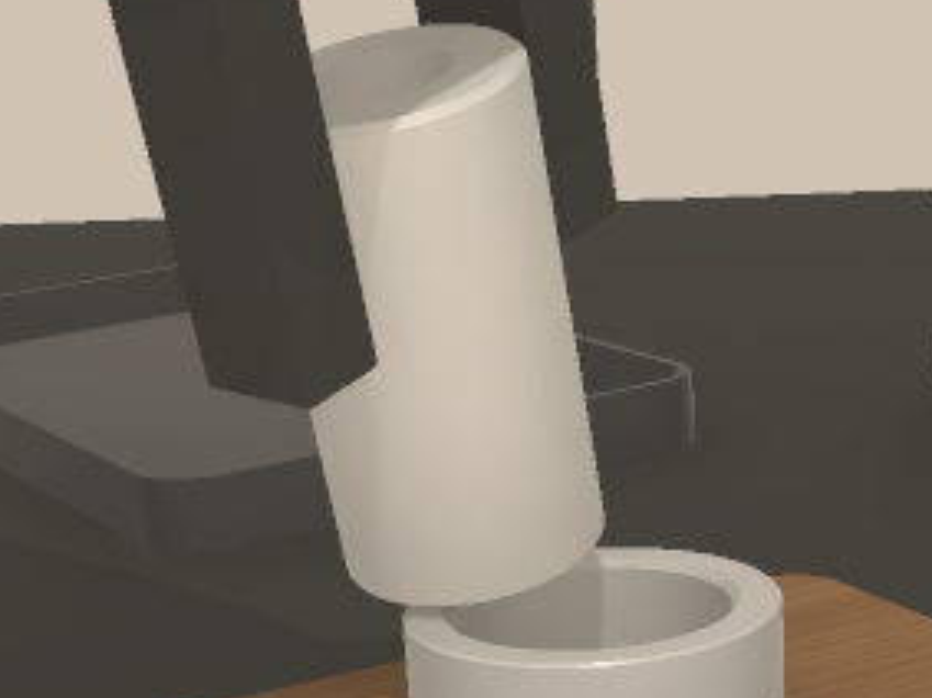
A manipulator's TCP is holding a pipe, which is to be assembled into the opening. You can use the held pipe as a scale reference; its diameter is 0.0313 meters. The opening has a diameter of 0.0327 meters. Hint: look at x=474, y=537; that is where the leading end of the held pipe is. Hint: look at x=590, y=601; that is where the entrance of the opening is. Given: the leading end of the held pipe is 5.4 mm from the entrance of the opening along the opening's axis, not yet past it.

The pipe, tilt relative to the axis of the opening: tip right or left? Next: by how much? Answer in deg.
6° right

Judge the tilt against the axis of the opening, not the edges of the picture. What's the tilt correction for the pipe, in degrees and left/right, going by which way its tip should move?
6° left

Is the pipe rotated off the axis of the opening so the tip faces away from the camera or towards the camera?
Away

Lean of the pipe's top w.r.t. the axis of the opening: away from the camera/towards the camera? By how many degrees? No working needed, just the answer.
12° towards

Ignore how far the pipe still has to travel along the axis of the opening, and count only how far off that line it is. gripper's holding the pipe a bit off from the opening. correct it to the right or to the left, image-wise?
to the right

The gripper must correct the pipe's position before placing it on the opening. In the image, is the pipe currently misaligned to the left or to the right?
To the left

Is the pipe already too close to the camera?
No

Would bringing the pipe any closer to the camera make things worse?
No

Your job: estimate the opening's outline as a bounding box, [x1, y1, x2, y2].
[450, 560, 732, 647]

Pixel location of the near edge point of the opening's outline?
x=596, y=646

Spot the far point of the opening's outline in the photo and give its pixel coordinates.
x=585, y=561

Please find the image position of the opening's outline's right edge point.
x=732, y=591

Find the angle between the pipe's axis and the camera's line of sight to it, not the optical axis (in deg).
62

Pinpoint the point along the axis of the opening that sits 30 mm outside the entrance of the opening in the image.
x=576, y=343

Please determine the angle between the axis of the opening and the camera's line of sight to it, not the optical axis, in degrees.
72

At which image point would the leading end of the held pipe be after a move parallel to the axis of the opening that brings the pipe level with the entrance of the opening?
x=478, y=581

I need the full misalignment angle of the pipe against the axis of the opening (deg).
14
